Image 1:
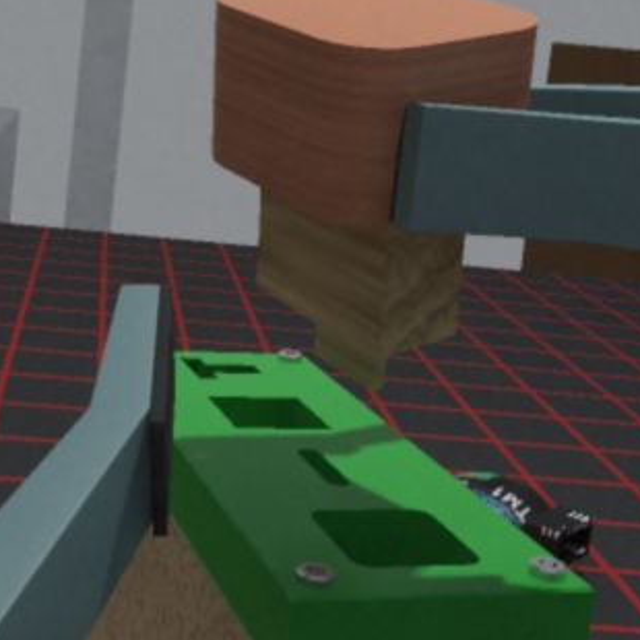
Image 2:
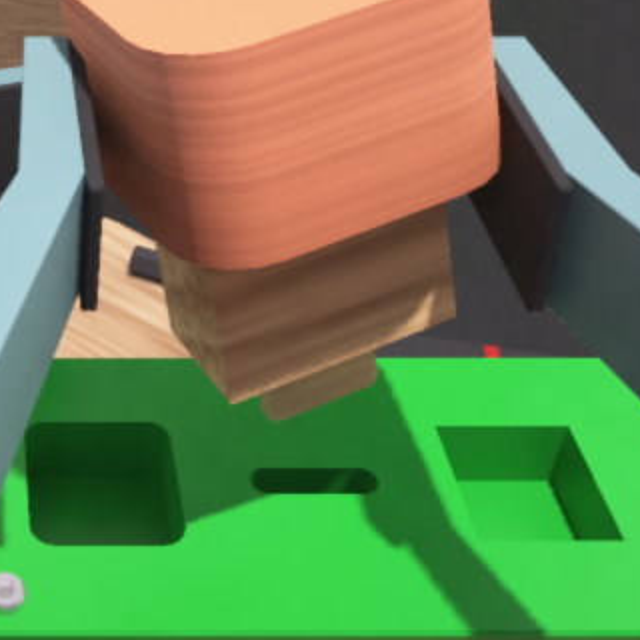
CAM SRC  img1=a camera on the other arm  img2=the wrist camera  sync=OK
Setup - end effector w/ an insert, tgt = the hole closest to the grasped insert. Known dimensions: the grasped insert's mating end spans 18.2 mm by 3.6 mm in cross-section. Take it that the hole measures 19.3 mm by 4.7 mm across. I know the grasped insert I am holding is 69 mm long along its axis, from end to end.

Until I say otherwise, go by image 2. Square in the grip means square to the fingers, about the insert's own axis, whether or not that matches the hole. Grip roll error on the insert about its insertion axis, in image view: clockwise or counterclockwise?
counterclockwise

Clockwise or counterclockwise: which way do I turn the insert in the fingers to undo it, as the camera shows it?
clockwise

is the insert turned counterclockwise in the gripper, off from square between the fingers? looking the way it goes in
yes

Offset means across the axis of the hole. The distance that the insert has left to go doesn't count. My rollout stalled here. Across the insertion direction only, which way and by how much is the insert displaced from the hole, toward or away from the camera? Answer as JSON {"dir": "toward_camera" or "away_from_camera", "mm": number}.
{"dir": "toward_camera", "mm": 2.4}

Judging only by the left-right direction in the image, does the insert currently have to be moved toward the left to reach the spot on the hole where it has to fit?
No

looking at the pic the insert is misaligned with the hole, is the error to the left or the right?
to the left

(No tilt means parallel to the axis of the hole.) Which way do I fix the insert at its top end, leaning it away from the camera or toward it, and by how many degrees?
Toward the camera, 4°

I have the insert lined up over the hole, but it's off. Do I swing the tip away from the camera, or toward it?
Away from the camera.

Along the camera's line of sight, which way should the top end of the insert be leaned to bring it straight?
Toward the camera

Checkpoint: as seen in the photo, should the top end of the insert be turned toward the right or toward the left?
right

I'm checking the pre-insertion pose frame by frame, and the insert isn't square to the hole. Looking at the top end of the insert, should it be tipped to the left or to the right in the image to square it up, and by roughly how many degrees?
To the right, about 14°

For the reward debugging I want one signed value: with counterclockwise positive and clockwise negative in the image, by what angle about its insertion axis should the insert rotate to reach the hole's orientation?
-18°

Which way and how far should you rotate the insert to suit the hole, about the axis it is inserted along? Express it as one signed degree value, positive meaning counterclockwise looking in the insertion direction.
-18°
